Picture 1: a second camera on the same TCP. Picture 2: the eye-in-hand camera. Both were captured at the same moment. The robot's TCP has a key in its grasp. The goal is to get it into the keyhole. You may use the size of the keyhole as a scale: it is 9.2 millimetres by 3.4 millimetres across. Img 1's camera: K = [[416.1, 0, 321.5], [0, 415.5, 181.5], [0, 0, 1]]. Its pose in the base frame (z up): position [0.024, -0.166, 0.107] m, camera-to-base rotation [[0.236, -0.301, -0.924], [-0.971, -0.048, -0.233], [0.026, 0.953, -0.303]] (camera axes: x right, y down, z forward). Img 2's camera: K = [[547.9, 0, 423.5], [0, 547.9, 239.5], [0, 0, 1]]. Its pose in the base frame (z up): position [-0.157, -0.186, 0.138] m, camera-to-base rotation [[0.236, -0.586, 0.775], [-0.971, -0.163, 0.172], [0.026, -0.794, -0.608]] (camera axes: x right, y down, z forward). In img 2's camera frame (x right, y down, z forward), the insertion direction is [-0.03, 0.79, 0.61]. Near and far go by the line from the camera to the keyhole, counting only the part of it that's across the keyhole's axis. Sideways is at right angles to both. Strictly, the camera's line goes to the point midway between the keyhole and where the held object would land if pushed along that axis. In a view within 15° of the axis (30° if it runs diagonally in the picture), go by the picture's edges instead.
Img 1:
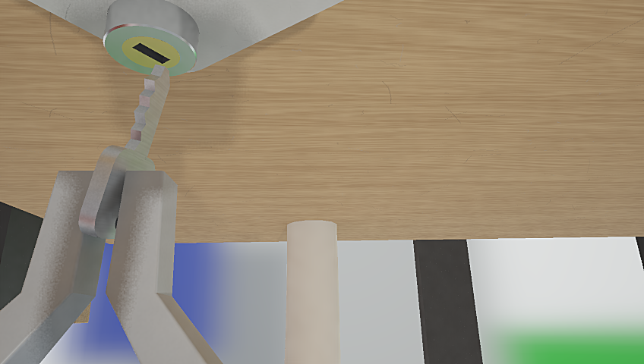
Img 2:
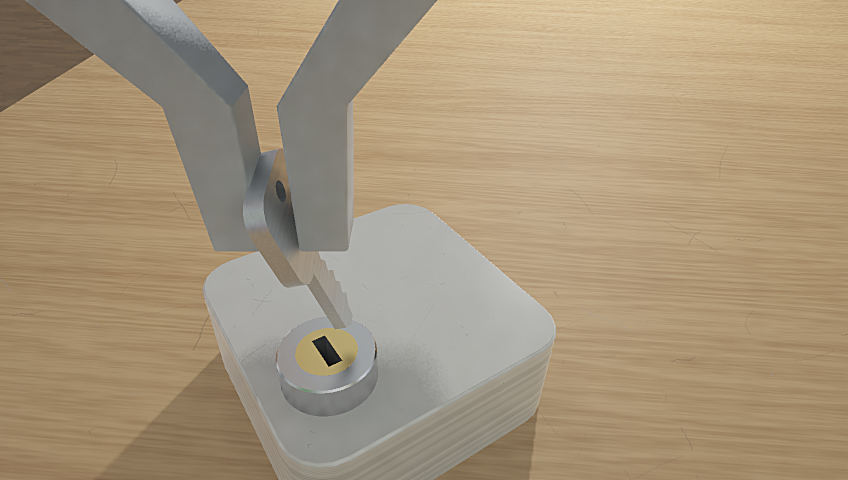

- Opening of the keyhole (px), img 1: (151, 53)
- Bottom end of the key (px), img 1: (162, 67)
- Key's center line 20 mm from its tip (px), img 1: (138, 141)
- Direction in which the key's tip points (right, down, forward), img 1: [0.24, -0.96, 0.15]
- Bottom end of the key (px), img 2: (346, 320)
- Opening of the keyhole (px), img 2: (326, 350)
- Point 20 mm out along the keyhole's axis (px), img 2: (318, 286)
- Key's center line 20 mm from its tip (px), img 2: (313, 264)
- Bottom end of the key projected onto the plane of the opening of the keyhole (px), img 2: (348, 340)
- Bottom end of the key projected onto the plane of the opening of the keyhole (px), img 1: (164, 45)

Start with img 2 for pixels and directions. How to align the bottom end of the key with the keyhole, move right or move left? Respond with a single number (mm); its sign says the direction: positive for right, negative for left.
-5.2

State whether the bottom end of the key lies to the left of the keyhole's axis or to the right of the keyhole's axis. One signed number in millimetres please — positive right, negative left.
5.2

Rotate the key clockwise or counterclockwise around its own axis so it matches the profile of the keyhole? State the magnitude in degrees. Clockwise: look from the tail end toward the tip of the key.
Counterclockwise, 34 degrees

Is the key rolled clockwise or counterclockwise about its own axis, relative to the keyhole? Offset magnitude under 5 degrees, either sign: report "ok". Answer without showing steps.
Clockwise

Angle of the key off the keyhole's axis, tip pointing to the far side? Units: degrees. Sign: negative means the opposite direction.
5

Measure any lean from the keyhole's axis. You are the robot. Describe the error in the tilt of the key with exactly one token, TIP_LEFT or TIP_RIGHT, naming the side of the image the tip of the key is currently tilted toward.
TIP_RIGHT

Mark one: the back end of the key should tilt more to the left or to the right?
right

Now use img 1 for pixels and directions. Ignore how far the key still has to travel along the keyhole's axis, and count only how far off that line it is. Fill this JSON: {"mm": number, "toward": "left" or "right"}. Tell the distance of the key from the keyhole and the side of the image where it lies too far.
{"mm": 2.9, "toward": "right"}

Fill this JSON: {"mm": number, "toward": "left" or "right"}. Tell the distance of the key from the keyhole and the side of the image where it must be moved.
{"mm": 2.9, "toward": "left"}

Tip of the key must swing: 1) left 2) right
1
